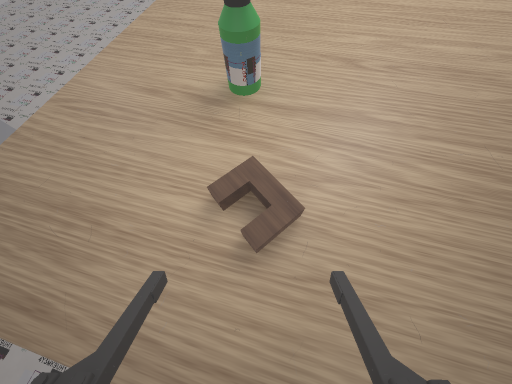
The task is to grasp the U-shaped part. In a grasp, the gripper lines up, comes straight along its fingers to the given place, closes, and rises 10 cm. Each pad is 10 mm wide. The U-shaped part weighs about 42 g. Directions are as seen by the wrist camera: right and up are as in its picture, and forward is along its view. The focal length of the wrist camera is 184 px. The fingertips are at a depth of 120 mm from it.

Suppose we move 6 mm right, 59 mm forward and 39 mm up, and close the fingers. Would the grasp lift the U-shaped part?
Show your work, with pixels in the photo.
Open fingertips: (201, 208) and (311, 207)
Their height above the table: 9 mm
Way in: clear.
The fingers overlap it by 26 mm from their tips.
Width at the pads: 58 mm
Once gripped, the pads press on it head-on.
Weight: about 42 g
Center of mass: (257, 199)
The pads can hold that.
Answer: Yes.
